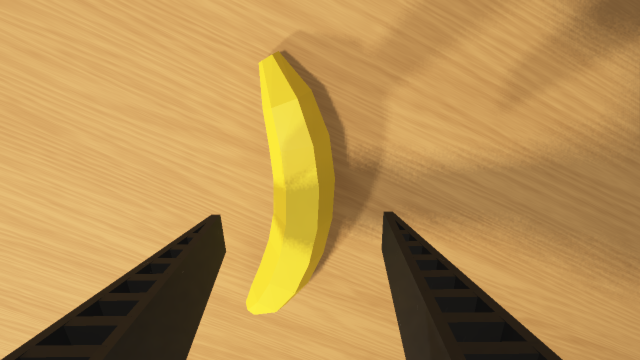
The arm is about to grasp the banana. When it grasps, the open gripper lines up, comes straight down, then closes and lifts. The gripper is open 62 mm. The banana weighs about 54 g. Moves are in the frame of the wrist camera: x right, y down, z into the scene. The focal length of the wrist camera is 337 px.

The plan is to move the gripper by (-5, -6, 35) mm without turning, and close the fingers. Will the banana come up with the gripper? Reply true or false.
true

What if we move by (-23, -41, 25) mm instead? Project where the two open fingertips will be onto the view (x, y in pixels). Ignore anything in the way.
(189, 136) and (322, 133)

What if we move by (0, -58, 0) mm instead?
(223, 86) and (382, 82)

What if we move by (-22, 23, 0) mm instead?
(166, 291) and (324, 289)

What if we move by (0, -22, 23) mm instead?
(237, 176) and (373, 174)

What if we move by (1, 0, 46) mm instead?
(250, 219) and (368, 217)

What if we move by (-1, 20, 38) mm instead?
(243, 261) and (367, 259)
